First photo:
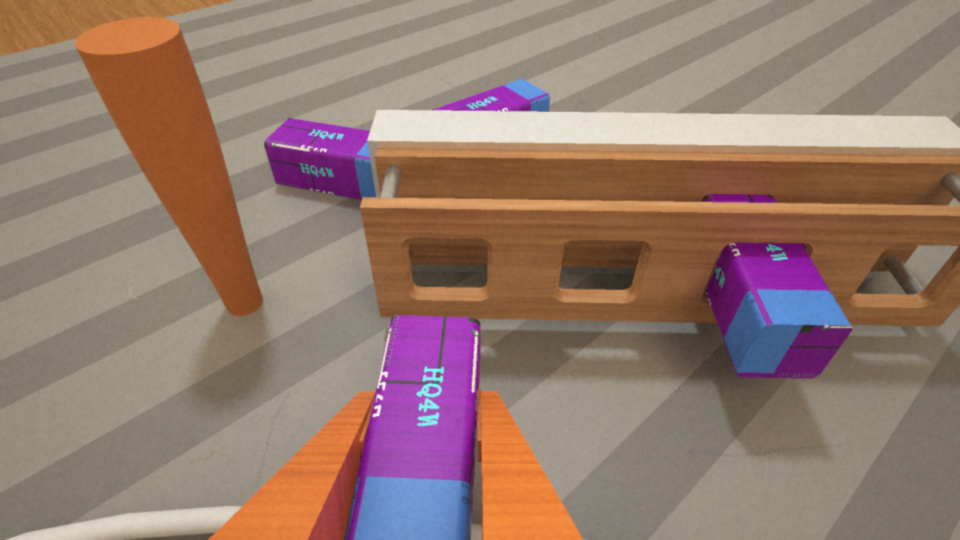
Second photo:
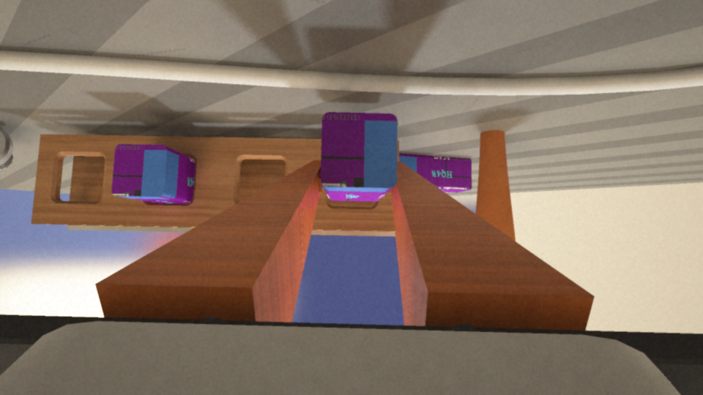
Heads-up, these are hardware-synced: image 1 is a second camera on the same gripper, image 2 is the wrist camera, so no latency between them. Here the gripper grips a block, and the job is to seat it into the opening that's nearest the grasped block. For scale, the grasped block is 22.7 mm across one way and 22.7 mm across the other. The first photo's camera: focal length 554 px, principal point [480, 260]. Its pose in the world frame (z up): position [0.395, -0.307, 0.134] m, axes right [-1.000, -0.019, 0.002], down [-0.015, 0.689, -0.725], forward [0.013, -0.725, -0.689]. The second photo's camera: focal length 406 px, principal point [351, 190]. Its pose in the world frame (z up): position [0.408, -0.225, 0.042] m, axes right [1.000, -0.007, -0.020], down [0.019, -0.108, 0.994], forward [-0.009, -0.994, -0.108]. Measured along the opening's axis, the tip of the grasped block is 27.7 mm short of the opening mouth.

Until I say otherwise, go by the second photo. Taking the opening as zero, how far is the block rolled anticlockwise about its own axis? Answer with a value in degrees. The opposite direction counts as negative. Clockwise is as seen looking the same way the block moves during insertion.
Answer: 0

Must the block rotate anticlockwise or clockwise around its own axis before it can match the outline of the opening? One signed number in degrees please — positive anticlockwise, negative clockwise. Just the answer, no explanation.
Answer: 0

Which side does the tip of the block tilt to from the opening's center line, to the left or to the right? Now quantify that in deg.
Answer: left, 1°

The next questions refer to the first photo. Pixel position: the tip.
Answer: [437, 344]

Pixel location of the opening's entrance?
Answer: [448, 270]

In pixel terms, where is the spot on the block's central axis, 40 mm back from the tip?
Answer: [418, 495]

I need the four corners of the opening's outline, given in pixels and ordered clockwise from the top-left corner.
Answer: [405, 240], [487, 242], [487, 298], [411, 297]

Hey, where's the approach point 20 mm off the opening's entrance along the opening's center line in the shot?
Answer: [443, 322]

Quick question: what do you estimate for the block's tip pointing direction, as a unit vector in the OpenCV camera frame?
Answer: [0.04, -0.68, 0.73]

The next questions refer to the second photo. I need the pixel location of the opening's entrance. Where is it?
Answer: [352, 182]

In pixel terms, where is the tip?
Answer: [354, 174]

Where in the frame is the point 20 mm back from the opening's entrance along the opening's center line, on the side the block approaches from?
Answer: [352, 177]

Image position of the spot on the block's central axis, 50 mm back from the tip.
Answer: [358, 152]

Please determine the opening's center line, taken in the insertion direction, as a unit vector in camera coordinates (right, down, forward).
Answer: [0.01, 0.11, 0.99]

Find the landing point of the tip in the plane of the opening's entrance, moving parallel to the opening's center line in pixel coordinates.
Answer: [354, 182]

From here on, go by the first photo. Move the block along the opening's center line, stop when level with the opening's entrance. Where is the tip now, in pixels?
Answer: [444, 270]
